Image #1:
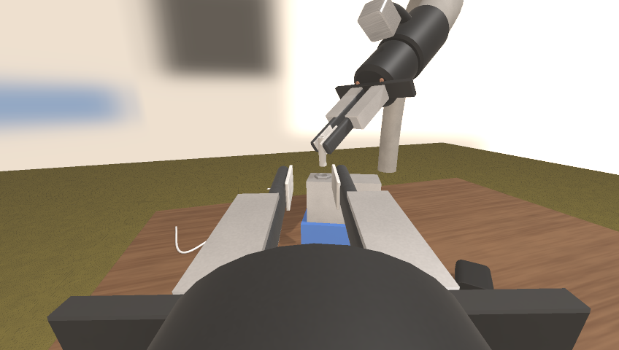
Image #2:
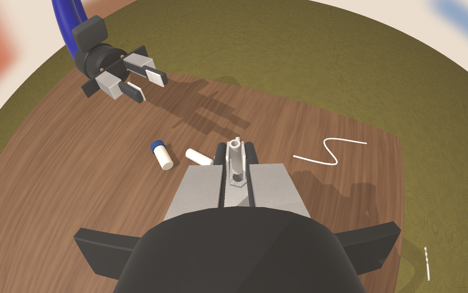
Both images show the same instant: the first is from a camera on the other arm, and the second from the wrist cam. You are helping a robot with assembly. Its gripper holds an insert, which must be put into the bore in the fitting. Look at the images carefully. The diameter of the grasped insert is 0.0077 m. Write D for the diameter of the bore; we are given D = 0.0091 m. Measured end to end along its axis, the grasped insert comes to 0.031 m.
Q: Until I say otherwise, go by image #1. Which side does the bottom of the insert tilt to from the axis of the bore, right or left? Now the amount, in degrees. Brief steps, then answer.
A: Bottom at (323, 165)
30 mm back along its center line: (321, 138)
If it were straight, that would be at (323, 137)
The difference has a component of 1.5 px left
At about 0.97 px/mm, that's 1.5 / 0.97 = 1.5 mm
Its top leans asin(1.5 / 30) = 3° that way, so its bottom points right
So: 3 degrees right
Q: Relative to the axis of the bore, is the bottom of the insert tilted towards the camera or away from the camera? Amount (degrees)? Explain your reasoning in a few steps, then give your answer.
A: If it were straight, the insert would be seen about 76° from end-on
It's seen about 71° from end-on
Its top leans 76 - 71 = 5° towards the camera, so its bottom points away from the camera
So: 5 degrees away
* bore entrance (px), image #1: (322, 175)
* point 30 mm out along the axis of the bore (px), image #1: (322, 147)
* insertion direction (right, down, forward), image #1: [0.01, 0.96, 0.28]
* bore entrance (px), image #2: (238, 176)
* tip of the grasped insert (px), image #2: (237, 170)
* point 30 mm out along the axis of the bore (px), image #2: (237, 157)
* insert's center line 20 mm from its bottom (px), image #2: (235, 154)
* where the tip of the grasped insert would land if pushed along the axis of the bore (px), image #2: (237, 176)
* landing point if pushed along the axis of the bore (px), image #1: (323, 175)
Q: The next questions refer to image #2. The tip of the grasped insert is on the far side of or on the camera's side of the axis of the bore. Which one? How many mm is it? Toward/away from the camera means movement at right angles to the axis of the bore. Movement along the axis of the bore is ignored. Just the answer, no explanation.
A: 0.1 mm to the far side
